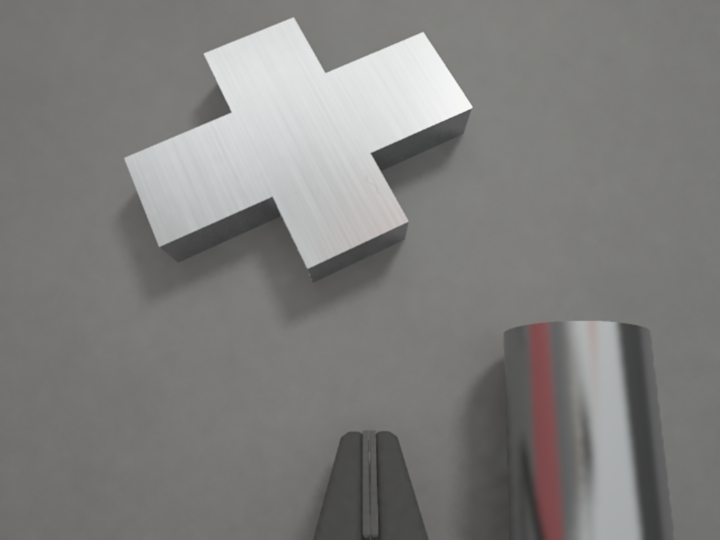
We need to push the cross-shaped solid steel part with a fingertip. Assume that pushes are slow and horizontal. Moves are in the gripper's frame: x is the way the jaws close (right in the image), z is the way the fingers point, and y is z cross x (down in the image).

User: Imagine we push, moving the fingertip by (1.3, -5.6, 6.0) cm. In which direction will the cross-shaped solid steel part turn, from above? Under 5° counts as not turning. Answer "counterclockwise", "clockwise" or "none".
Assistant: counterclockwise
